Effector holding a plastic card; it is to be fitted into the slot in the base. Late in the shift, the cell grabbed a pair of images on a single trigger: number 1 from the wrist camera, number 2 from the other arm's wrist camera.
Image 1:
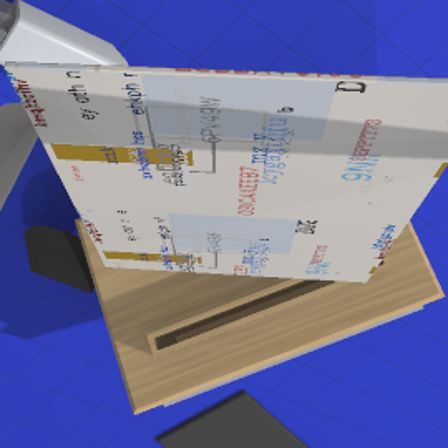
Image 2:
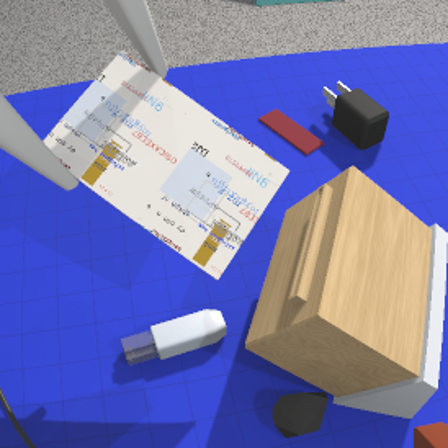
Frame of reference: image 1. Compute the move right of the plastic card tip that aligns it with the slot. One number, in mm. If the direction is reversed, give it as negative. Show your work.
Tip at (234, 272), slot at (268, 301)
Gap along the axis ≈ 20.9 mm
Pushed straight in, it lands at (241, 278)
Its miss has a component of 26.4 px left
Scale that way ≈ 4.31 px/mm
Offset = 26.4 / 4.31 = 6.1 mm
So: +6.1
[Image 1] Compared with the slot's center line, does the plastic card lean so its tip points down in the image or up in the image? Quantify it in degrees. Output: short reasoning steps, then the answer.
Tip at (234, 272)
50 mm back along its center line: (239, 188)
If it were straight, that would be at (208, 251)
The difference has a component of 62.5 px up in the image
At about 6.81 px/mm, that's 62.5 / 6.81 = 9.2 mm
Its rear end leans asin(9.2 / 50) = 11° that way, so its tip points down in the image
So: Down, 11 degrees
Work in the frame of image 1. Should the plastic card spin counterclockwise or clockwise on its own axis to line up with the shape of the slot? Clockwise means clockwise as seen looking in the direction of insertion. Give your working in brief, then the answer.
Across its tip, its midline runs from (112, 265) to (359, 280)
Matched to the slot, that would run from (116, 314) to (347, 232)
So it's rolled about 23° clockwise
So: Counterclockwise
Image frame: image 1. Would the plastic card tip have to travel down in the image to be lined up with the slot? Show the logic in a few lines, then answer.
Tip at (234, 272), slot at (268, 301)
Gap along the axis ≈ 20.9 mm
Pushed straight in, it lands at (241, 278)
Its miss has a component of 22.8 px up in the image
Scale that way ≈ 4.48 px/mm
Offset = 22.8 / 4.48 = 5.1 mm
So: Yes
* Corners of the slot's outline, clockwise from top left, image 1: (153, 338), (379, 251), (384, 263), (157, 350)
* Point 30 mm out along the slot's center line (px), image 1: (263, 296)
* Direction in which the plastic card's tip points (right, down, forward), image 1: [0.05, 0.49, 0.87]
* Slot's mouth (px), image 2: (308, 237)
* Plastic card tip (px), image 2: (255, 223)
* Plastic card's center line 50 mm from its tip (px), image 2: (151, 149)
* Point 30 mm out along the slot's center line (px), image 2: (249, 196)
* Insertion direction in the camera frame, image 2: [0.78, 0.55, 0.30]
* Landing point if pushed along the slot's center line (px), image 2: (295, 251)
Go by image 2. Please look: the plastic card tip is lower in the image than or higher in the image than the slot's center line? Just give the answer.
Lower
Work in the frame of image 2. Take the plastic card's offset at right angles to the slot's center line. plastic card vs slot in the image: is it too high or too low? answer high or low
low
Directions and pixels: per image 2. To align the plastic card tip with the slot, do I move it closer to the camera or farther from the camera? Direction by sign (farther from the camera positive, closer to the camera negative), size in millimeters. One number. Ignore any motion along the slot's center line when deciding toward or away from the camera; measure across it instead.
-2.5
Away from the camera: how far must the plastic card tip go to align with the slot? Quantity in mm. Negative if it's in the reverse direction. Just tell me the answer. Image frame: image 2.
-2.5
